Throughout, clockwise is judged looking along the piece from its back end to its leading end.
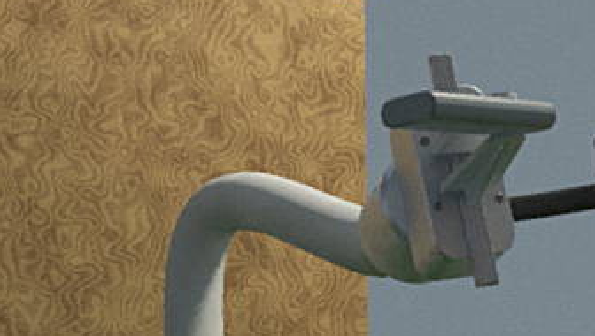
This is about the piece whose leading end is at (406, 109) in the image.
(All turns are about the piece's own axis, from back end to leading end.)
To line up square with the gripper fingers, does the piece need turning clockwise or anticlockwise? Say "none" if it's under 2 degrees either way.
Clockwise

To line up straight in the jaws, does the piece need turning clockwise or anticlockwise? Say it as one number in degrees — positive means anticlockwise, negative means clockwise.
-10.4
